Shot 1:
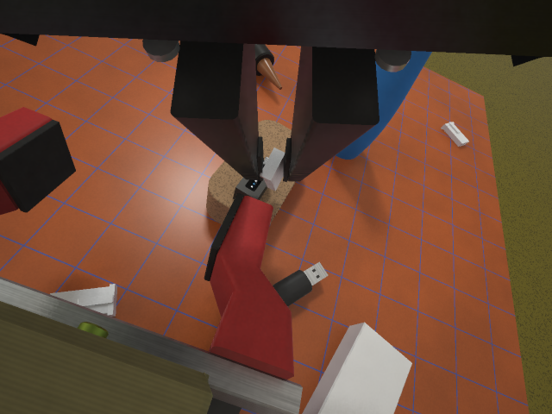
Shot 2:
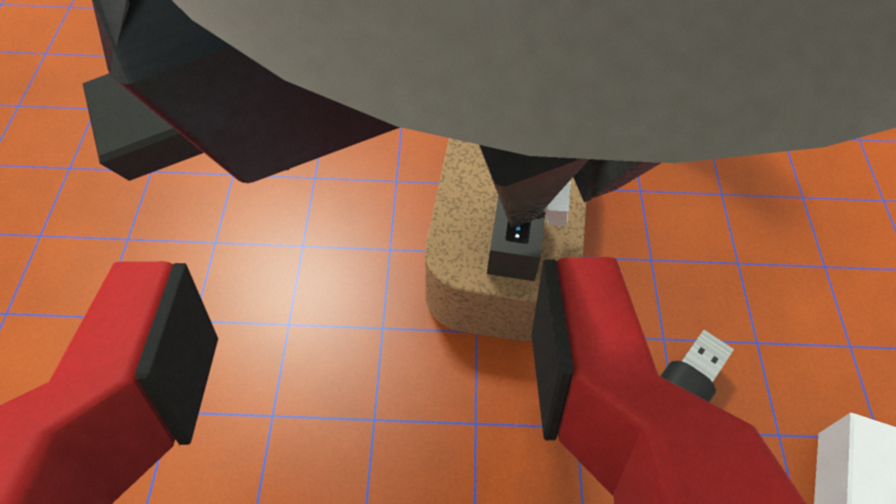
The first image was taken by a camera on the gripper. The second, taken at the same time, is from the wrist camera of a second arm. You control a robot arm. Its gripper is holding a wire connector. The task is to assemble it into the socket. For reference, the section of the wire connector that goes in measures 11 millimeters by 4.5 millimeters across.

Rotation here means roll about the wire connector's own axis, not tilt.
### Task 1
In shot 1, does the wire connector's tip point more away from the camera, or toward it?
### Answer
away

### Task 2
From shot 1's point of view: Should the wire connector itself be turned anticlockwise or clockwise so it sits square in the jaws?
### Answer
anticlockwise

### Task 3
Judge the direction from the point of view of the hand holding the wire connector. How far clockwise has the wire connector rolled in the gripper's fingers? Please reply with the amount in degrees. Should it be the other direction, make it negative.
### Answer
25

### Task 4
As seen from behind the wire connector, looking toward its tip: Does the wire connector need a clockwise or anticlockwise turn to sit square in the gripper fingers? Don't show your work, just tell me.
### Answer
anticlockwise

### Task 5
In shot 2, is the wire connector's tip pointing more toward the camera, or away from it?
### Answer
away

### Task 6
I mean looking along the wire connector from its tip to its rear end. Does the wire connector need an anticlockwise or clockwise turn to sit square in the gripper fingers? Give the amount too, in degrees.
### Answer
25 degrees clockwise
